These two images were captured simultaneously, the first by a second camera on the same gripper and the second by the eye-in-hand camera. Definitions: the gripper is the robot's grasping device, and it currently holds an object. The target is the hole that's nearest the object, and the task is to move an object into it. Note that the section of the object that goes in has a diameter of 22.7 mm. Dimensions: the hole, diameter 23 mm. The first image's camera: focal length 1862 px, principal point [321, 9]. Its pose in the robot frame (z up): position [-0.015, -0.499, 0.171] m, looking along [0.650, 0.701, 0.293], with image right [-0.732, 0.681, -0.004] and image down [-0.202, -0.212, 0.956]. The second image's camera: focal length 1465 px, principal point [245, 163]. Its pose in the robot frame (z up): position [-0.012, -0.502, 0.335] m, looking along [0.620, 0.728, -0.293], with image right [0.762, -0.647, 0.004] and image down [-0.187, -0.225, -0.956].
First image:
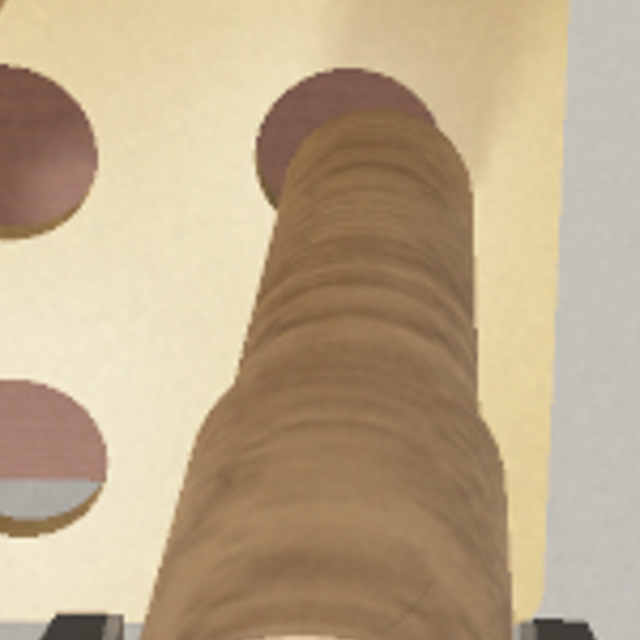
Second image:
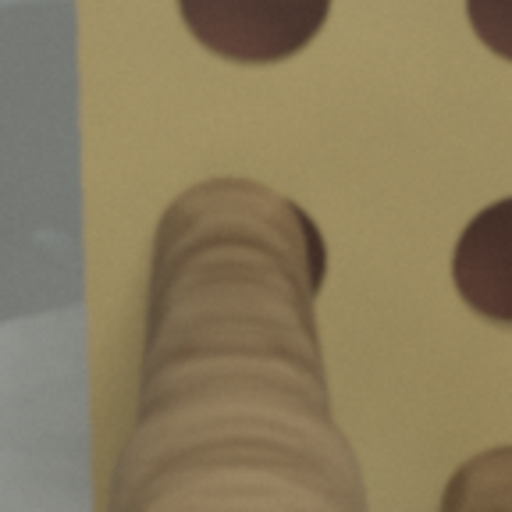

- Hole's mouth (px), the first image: [349, 157]
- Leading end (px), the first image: [378, 198]
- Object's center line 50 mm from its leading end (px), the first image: [357, 387]
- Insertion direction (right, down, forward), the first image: [0.02, -0.29, 0.96]
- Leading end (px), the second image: [228, 247]
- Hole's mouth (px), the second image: [252, 261]
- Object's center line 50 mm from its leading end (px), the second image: [233, 409]
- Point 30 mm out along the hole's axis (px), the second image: [248, 341]
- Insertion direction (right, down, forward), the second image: [0.02, -0.29, 0.96]
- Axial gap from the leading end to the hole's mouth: 3.9 mm
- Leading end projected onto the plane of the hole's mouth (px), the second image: [229, 239]
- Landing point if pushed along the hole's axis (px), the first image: [377, 186]

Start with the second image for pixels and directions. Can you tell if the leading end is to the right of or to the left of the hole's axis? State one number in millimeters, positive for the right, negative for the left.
-3.8

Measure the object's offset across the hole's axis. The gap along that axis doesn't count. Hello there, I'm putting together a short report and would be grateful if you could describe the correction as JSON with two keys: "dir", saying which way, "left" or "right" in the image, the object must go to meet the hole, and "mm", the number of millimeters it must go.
{"dir": "right", "mm": 3.8}

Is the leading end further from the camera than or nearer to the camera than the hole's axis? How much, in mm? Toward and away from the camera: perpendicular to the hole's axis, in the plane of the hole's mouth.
Nearer, 3.4 mm

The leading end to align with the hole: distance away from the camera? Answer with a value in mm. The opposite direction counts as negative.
+3.4

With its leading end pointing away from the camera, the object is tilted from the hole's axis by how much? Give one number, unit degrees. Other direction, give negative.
-1.9

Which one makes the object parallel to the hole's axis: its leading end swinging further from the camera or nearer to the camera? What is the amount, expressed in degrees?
Further, 1.9°

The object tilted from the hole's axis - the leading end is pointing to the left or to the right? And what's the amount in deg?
Left, 2.7°
